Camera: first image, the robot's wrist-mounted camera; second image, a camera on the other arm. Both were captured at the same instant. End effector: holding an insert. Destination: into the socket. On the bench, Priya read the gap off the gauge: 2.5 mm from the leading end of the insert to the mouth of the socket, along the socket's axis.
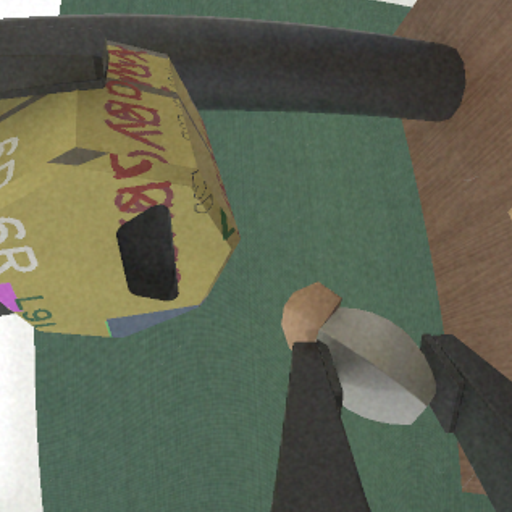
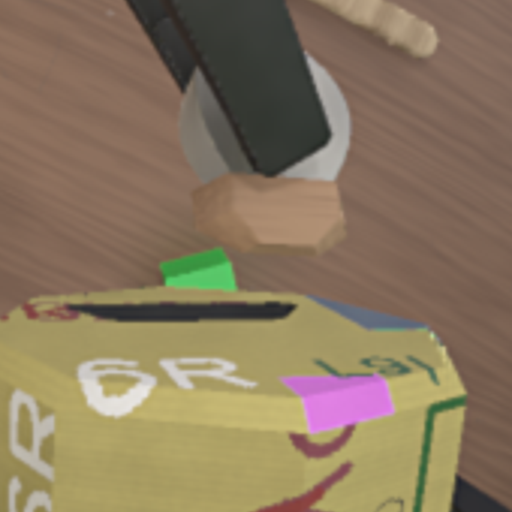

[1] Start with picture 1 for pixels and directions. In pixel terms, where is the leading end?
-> (287,310)
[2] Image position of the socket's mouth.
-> (148,260)
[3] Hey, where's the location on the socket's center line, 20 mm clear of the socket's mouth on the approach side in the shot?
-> (165,363)
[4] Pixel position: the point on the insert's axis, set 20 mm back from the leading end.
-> (368,368)
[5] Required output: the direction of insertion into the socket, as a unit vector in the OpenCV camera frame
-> [-0.23, -0.67, 0.70]
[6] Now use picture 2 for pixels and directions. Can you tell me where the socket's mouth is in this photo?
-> (190,311)
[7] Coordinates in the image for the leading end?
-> (284,250)
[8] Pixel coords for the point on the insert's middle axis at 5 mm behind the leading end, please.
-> (279,215)
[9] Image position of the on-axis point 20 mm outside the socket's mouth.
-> (196,110)
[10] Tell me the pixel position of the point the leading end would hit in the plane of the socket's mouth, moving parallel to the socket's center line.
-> (283,269)
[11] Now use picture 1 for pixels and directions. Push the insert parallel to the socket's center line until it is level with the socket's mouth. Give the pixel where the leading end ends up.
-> (283,300)
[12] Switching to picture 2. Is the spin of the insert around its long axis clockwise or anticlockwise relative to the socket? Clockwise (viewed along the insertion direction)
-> Anticlockwise
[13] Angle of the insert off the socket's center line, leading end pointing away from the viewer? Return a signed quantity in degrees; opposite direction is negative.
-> -34
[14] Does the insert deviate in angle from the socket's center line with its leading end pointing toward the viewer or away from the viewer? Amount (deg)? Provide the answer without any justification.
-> 34° toward
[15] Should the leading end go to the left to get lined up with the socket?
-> Yes
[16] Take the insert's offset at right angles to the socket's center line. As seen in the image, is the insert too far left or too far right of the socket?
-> Too far right
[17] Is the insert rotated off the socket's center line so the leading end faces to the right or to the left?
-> Right
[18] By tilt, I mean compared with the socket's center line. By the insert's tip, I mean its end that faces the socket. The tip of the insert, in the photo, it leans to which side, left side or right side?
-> right
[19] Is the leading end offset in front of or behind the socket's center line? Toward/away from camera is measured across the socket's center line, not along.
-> Behind
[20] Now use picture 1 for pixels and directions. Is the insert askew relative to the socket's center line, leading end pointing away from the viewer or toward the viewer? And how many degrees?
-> 8° toward
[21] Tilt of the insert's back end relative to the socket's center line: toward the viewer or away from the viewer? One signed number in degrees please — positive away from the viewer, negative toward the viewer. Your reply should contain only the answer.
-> 8
